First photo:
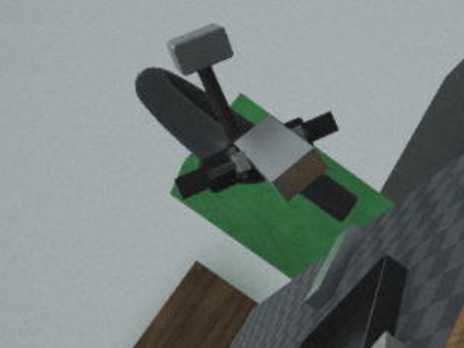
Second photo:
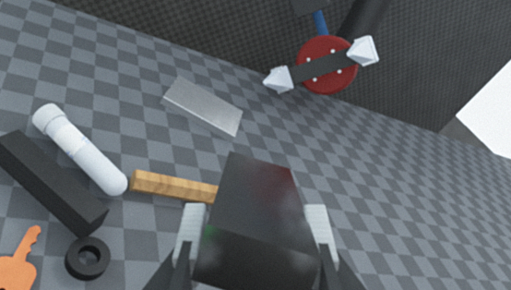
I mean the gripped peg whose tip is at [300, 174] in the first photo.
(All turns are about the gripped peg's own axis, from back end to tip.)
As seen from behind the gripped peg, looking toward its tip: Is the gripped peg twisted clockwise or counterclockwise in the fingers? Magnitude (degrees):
16 deg clockwise
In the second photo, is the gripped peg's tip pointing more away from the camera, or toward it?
away
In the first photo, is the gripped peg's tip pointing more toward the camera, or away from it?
toward
